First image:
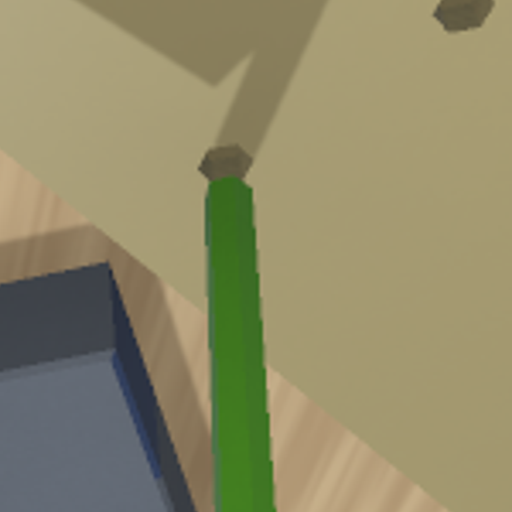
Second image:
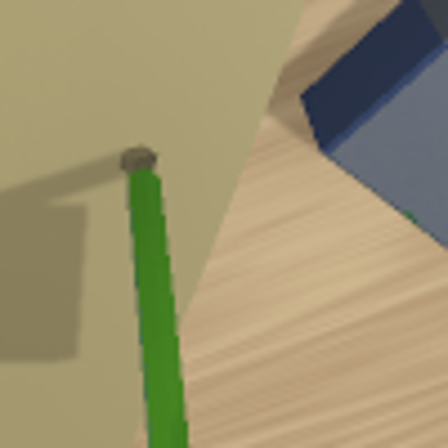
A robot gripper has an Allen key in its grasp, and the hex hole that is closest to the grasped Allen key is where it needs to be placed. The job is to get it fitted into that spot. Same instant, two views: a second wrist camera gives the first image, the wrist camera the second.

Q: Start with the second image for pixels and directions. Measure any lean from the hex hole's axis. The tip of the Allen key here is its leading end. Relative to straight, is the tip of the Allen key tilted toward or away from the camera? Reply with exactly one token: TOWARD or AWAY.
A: TOWARD
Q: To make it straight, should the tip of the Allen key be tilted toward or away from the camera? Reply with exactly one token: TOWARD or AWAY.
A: AWAY
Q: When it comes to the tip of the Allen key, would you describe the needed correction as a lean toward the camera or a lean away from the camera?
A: Away
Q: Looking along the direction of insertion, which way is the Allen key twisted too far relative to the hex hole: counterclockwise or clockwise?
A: counterclockwise
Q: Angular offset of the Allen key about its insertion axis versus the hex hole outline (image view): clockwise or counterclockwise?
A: counterclockwise
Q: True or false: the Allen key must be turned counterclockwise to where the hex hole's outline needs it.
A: False
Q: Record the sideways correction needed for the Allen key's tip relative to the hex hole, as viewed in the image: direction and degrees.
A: Left, 2°
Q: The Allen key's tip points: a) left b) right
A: b
